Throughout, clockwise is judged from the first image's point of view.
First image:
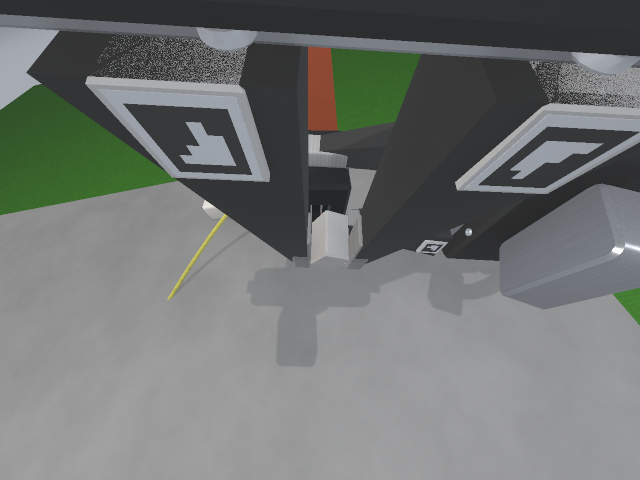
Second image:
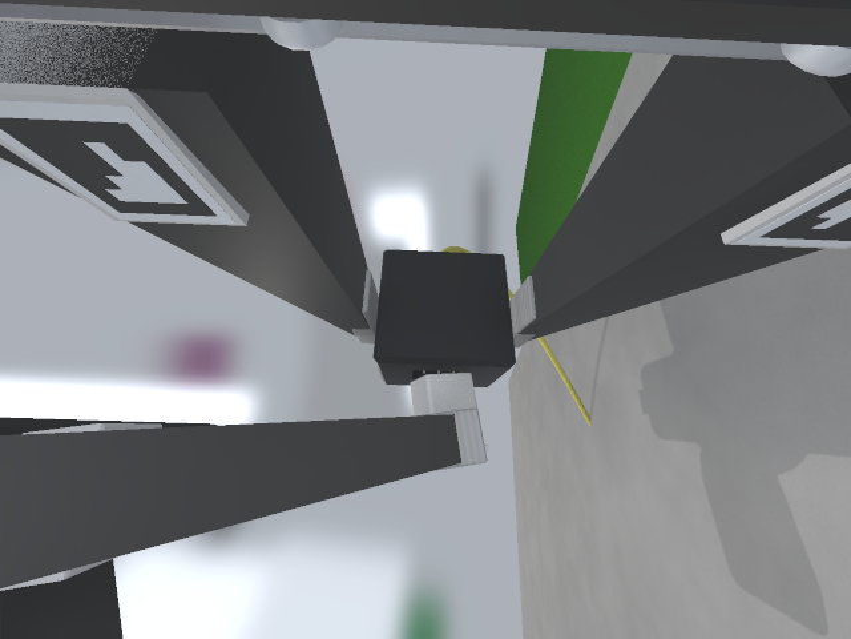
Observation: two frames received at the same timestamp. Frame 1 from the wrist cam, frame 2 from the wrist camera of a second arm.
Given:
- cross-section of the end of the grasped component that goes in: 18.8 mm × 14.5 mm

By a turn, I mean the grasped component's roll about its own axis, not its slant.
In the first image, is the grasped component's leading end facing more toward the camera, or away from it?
Away

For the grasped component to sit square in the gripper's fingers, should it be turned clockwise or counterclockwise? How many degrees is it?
24° counterclockwise

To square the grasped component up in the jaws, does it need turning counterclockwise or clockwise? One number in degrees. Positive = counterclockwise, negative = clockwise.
24
